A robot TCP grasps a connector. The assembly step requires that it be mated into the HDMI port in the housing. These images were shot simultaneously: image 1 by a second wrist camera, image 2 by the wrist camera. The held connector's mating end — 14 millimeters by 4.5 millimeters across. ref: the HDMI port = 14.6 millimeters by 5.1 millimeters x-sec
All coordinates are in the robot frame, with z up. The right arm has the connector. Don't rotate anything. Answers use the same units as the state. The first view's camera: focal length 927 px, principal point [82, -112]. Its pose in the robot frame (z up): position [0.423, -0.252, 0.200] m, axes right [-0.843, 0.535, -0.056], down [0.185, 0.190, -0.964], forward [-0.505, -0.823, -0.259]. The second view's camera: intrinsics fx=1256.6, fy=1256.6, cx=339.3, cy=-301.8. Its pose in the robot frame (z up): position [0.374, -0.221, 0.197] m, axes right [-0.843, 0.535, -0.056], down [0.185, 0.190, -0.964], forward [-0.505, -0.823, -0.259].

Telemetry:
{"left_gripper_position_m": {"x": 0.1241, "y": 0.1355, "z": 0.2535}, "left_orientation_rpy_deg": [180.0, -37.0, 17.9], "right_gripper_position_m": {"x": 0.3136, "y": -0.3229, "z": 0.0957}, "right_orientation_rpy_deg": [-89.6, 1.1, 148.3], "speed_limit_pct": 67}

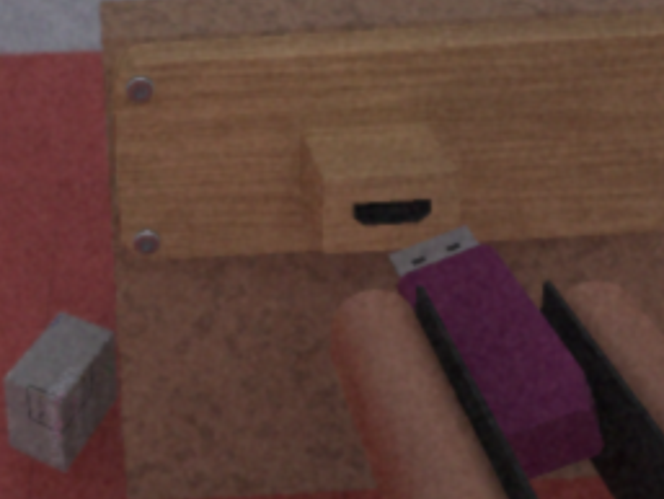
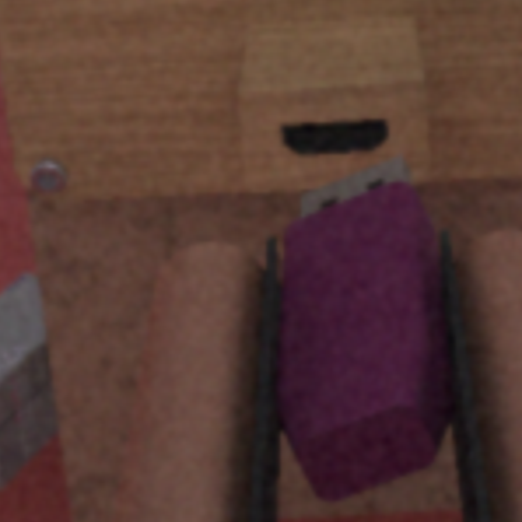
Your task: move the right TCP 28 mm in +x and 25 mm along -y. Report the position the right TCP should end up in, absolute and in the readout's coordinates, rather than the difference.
{"x": 0.3416, "y": -0.3479, "z": 0.0957}
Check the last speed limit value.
67%
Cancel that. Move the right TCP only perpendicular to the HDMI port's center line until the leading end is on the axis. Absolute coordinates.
{"x": 0.3161, "y": -0.3245, "z": 0.0954}
